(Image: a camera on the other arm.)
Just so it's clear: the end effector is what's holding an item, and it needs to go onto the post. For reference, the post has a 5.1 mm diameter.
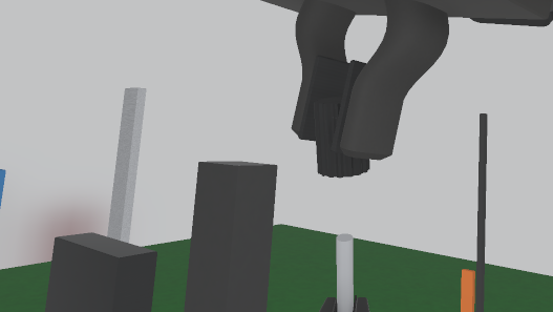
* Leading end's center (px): (343, 169)
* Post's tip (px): (344, 237)
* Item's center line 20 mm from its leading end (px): (340, 103)
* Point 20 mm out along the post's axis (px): (343, 174)
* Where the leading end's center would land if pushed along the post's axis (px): (344, 237)
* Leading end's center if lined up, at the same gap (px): (343, 169)
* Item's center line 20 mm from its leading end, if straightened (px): (343, 104)
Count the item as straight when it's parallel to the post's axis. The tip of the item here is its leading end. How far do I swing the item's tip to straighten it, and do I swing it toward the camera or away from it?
3°, away from the camera
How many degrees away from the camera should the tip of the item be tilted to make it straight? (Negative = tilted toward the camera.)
3°
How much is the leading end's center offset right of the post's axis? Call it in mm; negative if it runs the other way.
0.0
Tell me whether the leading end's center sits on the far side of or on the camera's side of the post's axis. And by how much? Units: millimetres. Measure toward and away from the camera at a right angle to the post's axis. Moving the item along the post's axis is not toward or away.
0.0 mm
